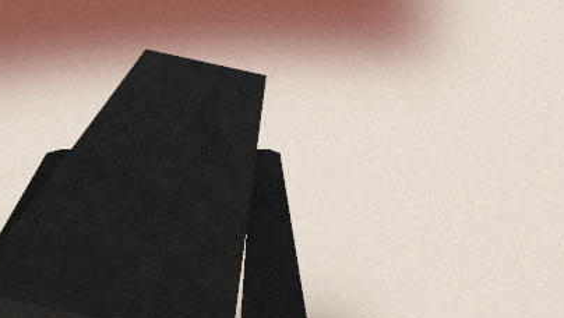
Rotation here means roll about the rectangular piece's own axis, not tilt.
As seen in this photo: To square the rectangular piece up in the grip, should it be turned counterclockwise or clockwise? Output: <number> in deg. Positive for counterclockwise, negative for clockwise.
+13
